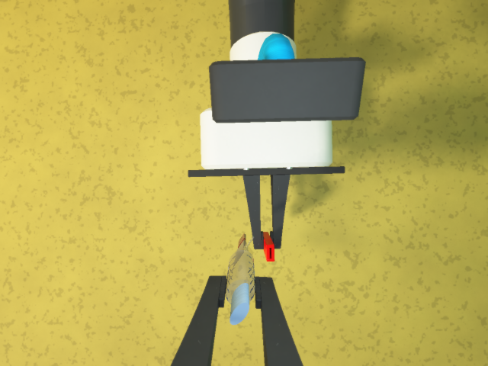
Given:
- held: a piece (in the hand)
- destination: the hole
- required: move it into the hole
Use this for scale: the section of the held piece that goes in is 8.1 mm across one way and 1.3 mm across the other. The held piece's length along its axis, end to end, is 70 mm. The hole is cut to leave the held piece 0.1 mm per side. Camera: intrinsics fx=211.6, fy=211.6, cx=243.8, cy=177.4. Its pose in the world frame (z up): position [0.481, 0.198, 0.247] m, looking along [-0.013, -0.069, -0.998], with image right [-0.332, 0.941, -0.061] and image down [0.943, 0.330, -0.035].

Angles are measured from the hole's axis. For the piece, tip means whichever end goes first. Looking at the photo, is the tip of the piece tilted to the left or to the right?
To the right.

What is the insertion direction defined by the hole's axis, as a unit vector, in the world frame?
[0.01, -0.05, -1.00]

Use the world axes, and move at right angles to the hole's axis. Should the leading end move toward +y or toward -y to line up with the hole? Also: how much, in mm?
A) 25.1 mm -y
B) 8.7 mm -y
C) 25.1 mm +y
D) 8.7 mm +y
C

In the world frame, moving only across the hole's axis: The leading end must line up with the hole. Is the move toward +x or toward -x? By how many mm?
+x, 5.8 mm

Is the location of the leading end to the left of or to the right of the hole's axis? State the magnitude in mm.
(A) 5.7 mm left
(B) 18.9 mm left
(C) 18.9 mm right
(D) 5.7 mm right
B

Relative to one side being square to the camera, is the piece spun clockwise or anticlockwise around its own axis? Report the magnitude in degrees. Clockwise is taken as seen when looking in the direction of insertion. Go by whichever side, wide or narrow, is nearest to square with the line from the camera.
Clockwise, 30 degrees

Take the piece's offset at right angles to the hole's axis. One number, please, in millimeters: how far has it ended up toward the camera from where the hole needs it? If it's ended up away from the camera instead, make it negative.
+17.6 mm

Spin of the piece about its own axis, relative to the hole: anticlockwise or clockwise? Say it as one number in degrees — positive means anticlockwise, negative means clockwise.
-34

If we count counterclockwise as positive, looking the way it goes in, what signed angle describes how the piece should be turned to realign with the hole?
34°

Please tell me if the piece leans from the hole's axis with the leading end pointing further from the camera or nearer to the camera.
Nearer

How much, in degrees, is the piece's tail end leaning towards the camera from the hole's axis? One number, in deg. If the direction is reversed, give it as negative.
-12

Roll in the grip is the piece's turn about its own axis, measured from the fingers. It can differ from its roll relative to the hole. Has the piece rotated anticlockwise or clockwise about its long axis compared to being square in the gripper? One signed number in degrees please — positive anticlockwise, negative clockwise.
-31

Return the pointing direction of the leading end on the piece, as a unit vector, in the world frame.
[-0.19, -0.12, -0.97]

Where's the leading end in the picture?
(242,237)

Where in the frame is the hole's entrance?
(270,253)

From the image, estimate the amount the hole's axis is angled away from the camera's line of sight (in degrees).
19 degrees

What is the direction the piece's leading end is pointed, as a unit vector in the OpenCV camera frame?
[0.01, -0.18, 0.98]

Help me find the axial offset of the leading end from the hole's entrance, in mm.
6.0 mm

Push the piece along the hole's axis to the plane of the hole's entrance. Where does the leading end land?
(242,235)
